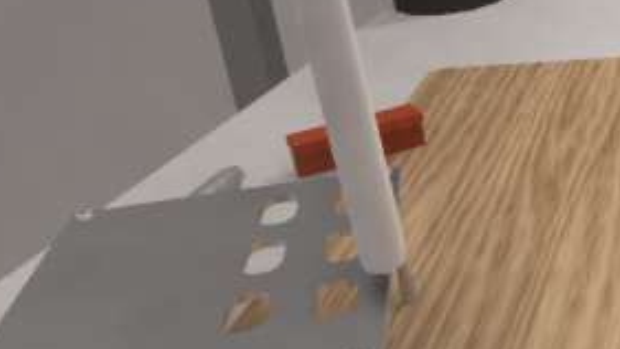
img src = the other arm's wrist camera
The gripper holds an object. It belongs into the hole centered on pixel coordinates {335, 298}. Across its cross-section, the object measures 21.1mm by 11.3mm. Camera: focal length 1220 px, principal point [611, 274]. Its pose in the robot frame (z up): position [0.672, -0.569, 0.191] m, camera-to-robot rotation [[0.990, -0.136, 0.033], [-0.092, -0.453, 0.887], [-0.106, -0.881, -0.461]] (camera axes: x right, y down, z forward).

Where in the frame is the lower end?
[384, 255]

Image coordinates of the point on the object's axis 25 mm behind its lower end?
[363, 172]

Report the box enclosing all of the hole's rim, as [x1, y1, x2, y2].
[311, 279, 358, 318]

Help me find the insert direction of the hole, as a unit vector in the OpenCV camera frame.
[0.11, 0.88, 0.46]

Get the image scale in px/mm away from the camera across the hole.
1.7

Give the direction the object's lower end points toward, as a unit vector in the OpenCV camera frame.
[0.12, 0.85, 0.52]

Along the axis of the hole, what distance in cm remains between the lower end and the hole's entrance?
0.48 cm

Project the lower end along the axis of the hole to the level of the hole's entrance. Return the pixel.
[387, 271]

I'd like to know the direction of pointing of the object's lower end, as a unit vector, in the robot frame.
[0.02, 0.06, -1.00]

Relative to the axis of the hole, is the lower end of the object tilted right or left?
Right

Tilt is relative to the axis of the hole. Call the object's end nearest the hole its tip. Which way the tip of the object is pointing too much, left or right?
It points too much to the right.

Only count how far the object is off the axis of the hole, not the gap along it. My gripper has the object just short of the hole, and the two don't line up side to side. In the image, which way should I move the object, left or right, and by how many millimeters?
Left, 14.7 mm

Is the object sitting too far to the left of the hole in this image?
No

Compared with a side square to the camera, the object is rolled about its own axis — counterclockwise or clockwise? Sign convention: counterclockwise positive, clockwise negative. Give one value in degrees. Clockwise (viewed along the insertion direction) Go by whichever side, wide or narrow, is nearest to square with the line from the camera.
-7

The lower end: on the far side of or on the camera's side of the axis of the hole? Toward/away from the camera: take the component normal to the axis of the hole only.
Far side

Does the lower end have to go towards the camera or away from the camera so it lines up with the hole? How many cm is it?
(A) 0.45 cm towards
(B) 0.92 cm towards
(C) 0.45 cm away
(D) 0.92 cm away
B

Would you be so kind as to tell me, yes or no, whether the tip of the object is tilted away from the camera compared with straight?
Yes

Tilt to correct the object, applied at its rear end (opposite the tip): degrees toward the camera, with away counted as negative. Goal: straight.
-3°

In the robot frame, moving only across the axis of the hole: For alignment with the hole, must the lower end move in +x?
No

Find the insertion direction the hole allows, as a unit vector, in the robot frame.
[0.00, 0.00, -1.00]
